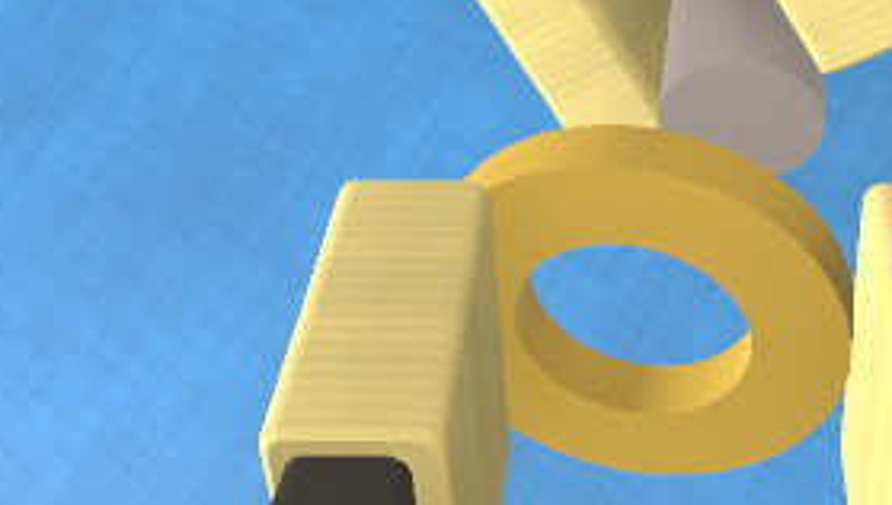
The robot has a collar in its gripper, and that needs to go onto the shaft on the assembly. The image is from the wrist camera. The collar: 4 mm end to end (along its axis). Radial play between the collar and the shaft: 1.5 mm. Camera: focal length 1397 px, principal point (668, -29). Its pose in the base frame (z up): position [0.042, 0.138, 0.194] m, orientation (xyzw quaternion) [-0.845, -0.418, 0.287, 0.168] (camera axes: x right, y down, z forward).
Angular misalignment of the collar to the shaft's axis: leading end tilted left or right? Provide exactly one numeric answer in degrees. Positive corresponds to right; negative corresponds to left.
5
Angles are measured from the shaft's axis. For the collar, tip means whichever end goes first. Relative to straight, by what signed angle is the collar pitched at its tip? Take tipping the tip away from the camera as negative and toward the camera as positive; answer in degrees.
-4°
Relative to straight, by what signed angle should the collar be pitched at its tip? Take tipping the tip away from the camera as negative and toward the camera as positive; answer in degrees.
+4°
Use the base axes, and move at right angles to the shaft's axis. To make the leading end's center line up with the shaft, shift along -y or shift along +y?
+y
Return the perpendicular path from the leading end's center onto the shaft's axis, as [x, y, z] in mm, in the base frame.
[3.3, 4.8, -1.8]
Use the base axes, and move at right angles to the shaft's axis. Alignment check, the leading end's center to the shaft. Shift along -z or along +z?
-z
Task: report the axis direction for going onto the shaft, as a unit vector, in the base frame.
[-0.83, 0.46, -0.33]
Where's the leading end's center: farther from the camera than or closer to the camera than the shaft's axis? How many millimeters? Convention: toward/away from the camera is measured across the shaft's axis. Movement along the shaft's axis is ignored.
0.5 mm farther
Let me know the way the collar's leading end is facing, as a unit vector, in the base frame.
[-0.77, 0.49, -0.41]
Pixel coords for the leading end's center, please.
(642, 286)
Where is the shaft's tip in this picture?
(740, 123)
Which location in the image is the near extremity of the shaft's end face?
(747, 60)
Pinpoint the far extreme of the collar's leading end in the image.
(633, 422)
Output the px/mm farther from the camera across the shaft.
9.5
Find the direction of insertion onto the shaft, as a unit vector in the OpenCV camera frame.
[0.08, -0.60, 0.79]
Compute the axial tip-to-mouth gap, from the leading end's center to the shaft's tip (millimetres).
16.3
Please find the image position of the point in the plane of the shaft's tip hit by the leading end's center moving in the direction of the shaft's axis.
(662, 121)
